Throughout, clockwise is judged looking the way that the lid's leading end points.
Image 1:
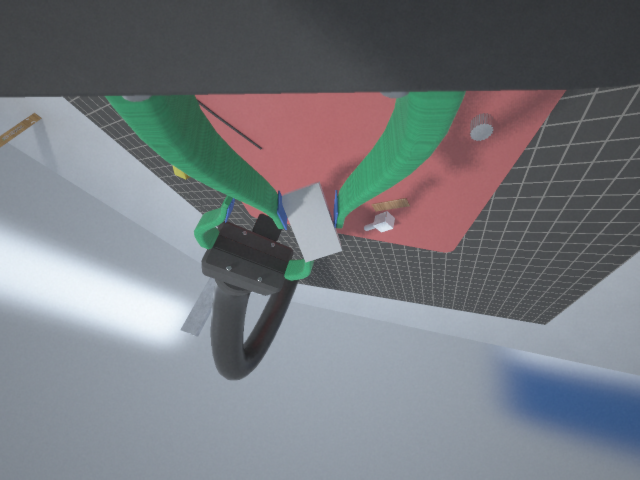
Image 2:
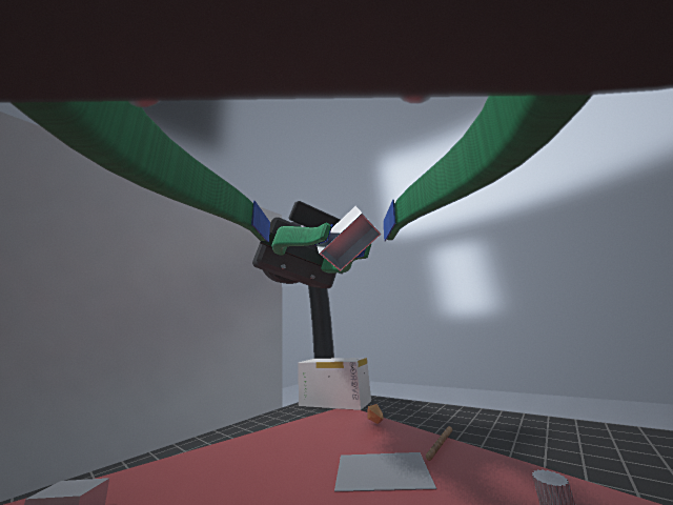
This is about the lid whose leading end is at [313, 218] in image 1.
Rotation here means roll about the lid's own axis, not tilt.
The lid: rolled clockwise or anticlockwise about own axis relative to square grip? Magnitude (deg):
Anticlockwise, 19 degrees

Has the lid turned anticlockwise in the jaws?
Yes
